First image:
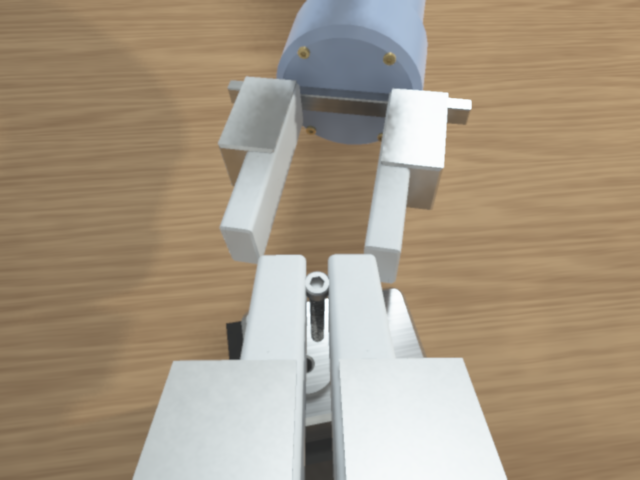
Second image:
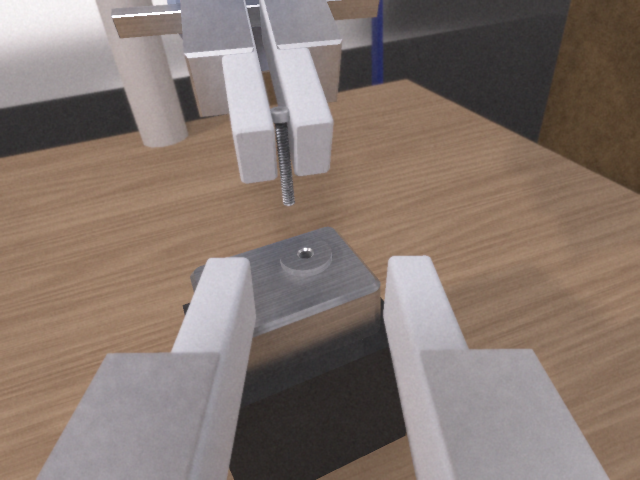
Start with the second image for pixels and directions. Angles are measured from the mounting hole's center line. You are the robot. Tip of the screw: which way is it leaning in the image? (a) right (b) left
b
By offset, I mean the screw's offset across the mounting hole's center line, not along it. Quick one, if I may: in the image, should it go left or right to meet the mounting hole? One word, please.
right
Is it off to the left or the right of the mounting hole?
left
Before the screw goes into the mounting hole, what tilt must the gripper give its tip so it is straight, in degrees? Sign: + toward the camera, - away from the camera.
-2.6°
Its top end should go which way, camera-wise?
Toward the camera.
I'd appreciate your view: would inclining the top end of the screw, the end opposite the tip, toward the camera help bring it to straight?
Yes
